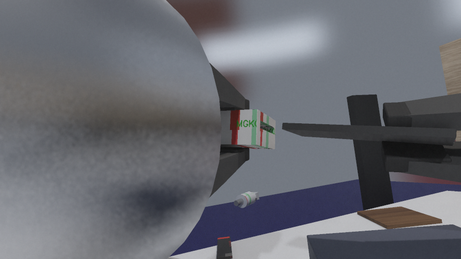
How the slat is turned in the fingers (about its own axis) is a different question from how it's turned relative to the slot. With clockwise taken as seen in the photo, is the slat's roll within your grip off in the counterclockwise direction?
No

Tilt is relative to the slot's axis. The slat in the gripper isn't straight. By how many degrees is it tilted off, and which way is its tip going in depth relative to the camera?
13°, tip away from the camera

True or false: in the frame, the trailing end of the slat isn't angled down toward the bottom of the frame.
False

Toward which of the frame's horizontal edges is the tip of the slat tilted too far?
Toward the top edge

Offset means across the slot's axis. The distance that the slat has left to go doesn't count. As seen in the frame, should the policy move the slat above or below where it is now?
Above

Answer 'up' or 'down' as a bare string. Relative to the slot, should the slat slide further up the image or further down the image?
up
